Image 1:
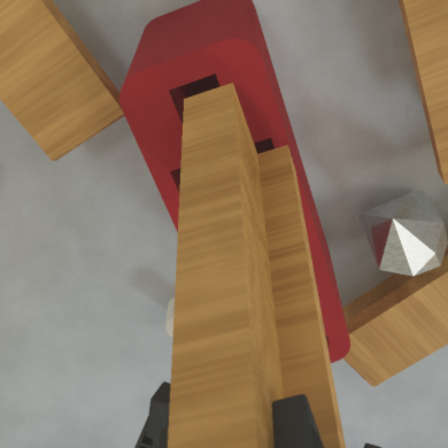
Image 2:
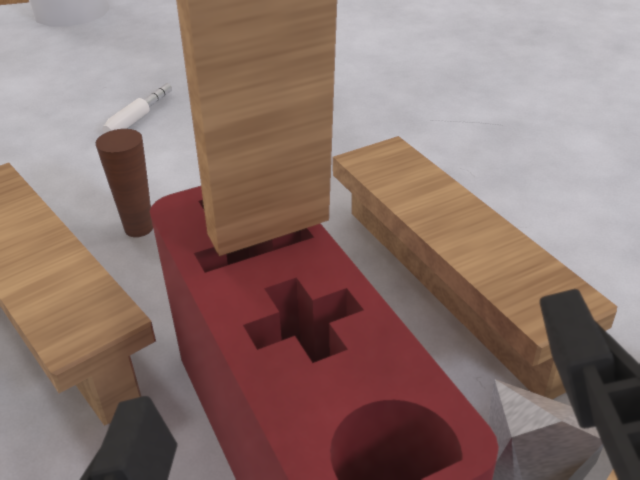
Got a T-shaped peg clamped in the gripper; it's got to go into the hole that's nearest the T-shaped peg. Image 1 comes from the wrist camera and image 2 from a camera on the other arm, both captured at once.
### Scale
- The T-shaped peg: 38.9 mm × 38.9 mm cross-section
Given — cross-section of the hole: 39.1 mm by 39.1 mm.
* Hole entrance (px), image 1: [211, 134]
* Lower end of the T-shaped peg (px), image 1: [227, 139]
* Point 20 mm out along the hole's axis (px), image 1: [210, 157]
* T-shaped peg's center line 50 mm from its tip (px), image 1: [231, 226]
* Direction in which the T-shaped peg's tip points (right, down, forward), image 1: [-0.01, -0.70, 0.72]
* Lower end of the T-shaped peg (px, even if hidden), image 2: [253, 203]
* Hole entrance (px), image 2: [239, 222]
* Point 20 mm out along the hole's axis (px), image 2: [233, 174]
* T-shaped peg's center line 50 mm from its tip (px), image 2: [245, 78]
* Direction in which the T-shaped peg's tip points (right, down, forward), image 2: [-0.02, 0.70, 0.72]
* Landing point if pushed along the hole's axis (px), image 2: [255, 220]
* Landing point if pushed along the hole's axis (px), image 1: [227, 131]
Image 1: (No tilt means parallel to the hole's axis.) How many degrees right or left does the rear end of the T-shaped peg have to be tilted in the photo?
2° left.
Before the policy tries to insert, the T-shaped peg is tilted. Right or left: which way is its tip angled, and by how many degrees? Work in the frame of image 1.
Left, 2 degrees
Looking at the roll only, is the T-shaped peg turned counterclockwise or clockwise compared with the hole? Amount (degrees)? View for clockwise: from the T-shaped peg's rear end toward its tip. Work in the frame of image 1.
Clockwise, 1°
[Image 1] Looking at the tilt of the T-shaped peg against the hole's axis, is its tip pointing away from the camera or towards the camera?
Towards
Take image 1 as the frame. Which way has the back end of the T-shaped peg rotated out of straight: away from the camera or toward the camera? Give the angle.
Away from the camera, 7°
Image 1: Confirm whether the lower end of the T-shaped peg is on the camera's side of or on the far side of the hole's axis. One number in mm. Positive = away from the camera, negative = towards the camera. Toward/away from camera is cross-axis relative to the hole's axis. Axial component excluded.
-1
